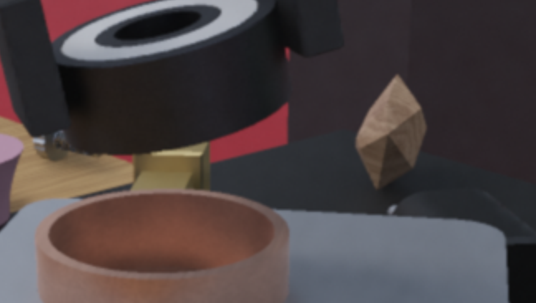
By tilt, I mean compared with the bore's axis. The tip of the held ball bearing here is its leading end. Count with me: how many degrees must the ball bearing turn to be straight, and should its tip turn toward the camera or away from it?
3 degrees, toward the camera.
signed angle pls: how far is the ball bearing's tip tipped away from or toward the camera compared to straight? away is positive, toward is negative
+3°
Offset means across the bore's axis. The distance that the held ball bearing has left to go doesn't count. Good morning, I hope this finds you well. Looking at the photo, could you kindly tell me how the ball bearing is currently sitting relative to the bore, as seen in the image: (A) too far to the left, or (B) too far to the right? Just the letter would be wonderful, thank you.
B
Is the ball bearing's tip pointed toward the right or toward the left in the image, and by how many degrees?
Toward the right, 10°
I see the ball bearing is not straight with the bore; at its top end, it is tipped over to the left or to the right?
It is tipped to the left.
